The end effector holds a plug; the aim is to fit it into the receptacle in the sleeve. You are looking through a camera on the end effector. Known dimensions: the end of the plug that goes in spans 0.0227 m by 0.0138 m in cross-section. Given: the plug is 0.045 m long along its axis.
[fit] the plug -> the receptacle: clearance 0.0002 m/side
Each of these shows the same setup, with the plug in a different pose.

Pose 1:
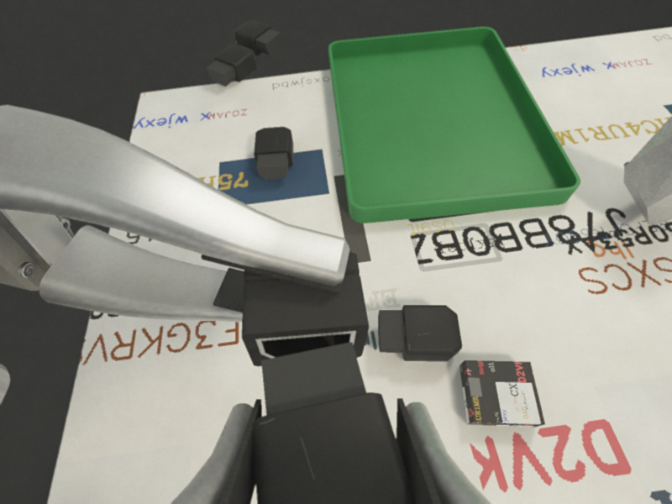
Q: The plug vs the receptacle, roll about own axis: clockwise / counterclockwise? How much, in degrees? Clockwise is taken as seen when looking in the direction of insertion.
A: Counterclockwise, 1 deg
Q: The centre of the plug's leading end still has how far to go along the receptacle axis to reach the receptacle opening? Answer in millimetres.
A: 5 mm

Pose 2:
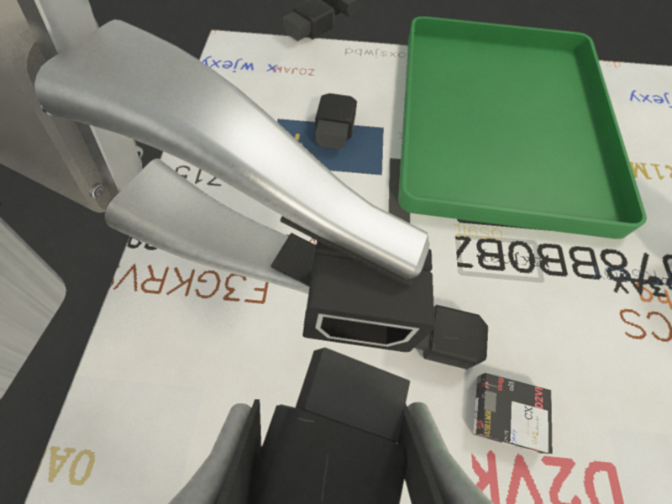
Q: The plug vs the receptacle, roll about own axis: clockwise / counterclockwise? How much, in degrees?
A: Clockwise, 15 deg
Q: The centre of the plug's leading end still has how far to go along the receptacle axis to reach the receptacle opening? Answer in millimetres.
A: 10 mm

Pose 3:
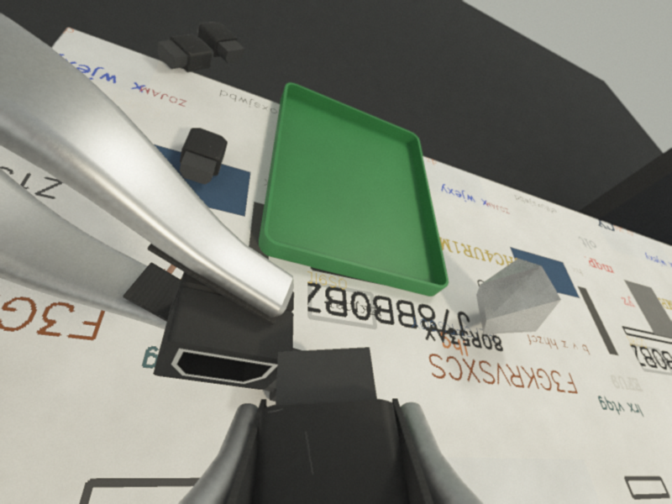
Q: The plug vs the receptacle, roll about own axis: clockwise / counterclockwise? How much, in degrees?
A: Counterclockwise, 28 deg
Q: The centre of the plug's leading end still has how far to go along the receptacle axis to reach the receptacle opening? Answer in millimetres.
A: 1 mm

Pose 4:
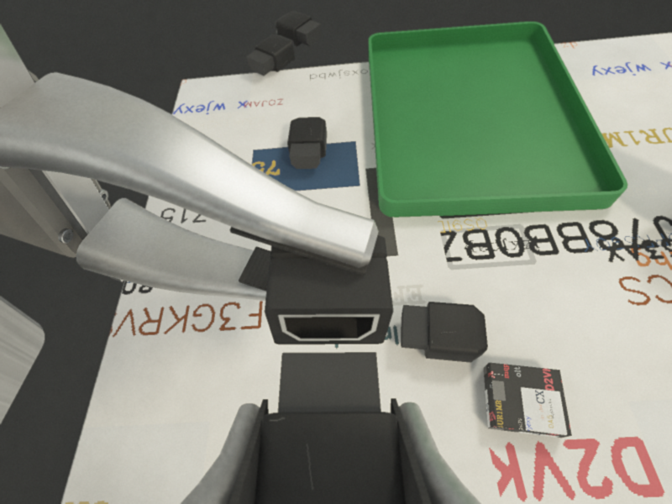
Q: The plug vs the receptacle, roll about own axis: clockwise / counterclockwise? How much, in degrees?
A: 0 deg
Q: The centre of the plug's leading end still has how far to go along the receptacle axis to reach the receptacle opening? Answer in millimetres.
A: 9 mm

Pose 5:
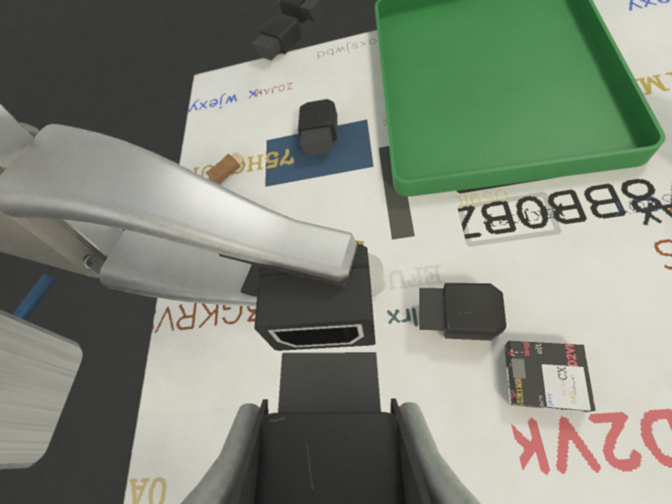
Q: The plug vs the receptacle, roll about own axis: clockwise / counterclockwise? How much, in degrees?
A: Clockwise, 8 deg
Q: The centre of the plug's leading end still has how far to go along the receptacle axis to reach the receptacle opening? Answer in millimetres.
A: 9 mm

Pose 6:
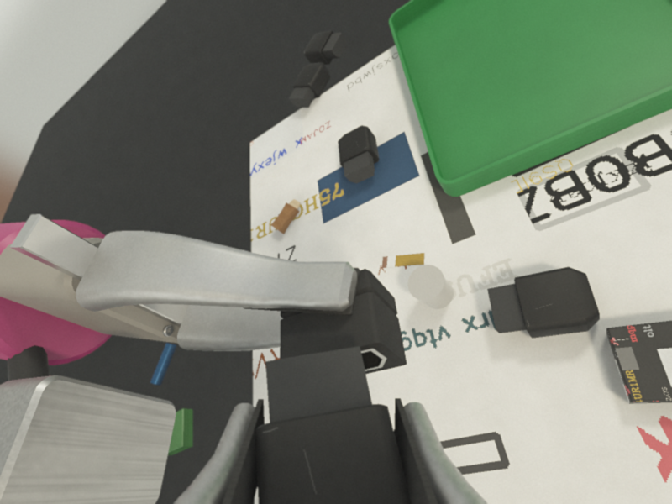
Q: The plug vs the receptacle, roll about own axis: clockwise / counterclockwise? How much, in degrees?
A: Clockwise, 29 deg
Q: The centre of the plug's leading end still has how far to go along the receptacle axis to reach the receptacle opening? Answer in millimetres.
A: 4 mm

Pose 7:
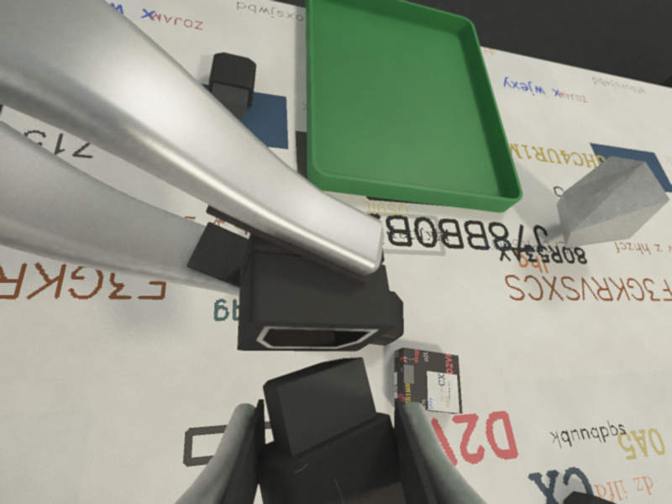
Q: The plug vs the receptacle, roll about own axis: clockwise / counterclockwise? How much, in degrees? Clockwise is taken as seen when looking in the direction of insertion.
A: Clockwise, 10 deg
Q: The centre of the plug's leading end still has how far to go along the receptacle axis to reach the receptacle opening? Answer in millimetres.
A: 6 mm

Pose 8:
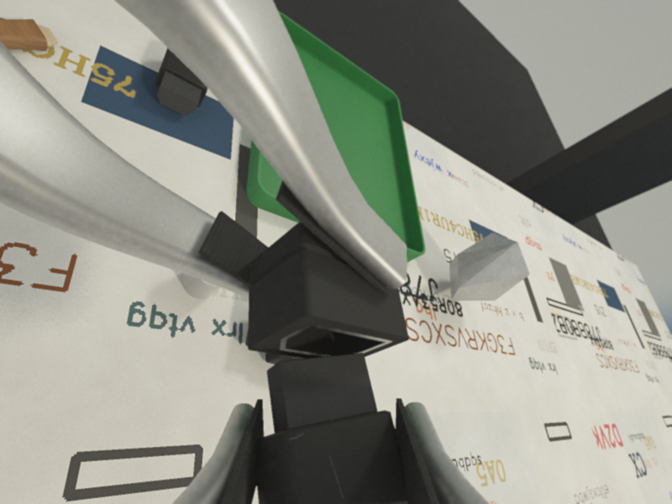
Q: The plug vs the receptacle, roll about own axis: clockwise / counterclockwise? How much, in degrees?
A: Counterclockwise, 13 deg
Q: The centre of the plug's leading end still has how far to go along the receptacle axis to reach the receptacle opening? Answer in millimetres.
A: 2 mm
